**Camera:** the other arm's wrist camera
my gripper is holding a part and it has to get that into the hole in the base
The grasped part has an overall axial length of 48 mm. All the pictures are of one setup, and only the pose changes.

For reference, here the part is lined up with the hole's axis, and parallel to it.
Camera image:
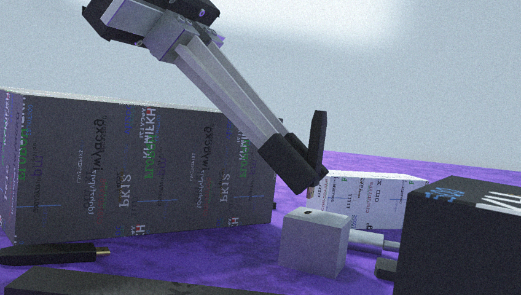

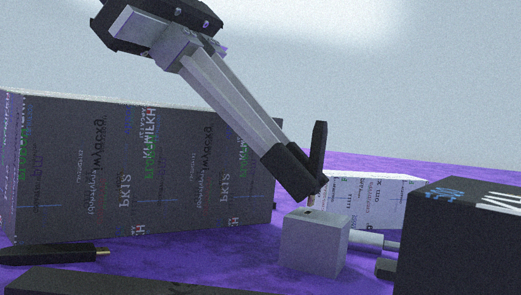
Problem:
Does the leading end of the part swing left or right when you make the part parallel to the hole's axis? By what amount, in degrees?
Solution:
0°
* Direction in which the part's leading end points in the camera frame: [-0.12, 0.99, 0.09]
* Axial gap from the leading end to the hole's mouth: 2.8 mm

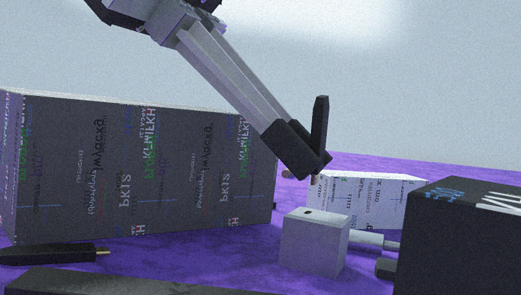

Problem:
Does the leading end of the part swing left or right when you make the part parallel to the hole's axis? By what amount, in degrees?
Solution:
Left, 2°
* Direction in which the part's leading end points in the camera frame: [-0.06, 0.96, 0.27]
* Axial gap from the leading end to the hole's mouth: 16.4 mm

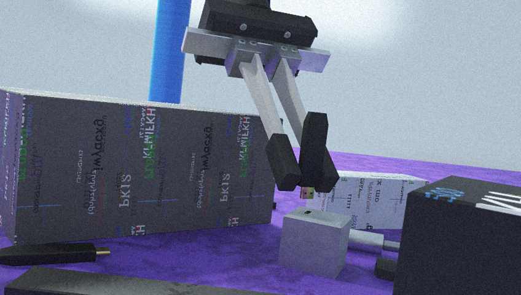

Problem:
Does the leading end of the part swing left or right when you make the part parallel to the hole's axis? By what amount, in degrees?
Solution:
0°
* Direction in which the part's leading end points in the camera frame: [-0.11, 0.99, 0.10]
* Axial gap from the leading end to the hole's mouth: 7.1 mm

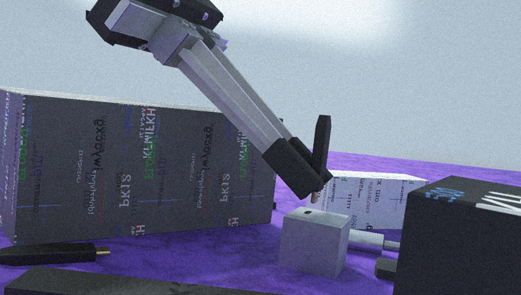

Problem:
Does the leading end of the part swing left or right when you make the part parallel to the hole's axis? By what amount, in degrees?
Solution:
0°
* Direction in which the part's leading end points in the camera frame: [-0.11, 0.99, 0.12]
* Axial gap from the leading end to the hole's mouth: 6.1 mm

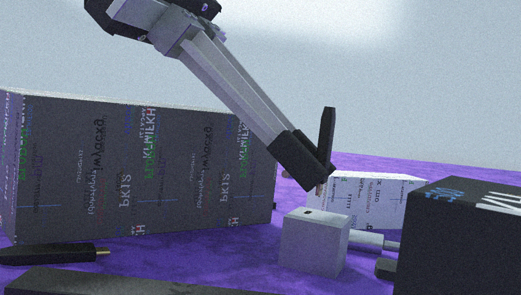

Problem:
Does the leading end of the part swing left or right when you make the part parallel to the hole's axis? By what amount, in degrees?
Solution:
0°
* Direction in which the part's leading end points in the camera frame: [-0.11, 0.99, 0.10]
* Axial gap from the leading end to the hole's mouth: 10.8 mm

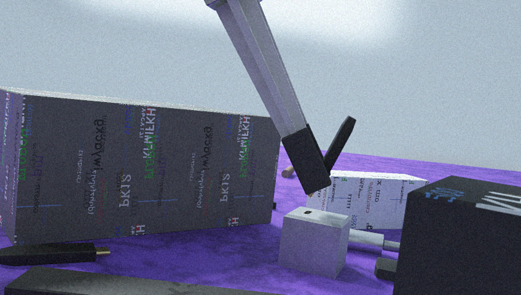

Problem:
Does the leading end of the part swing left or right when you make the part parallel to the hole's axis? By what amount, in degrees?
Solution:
Right, 20°
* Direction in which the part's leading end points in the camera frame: [-0.44, 0.88, 0.20]
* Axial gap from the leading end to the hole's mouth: 9.5 mm

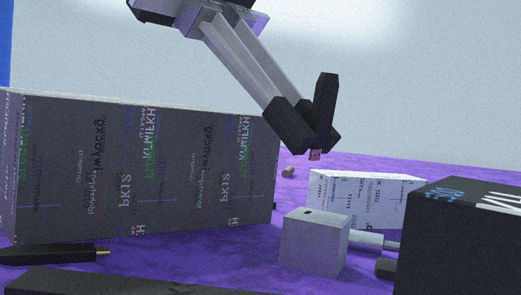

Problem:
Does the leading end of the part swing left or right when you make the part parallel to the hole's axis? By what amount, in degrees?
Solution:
Right, 3°
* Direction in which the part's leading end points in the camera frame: [-0.15, 0.97, 0.21]
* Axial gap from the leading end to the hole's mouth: 28.8 mm
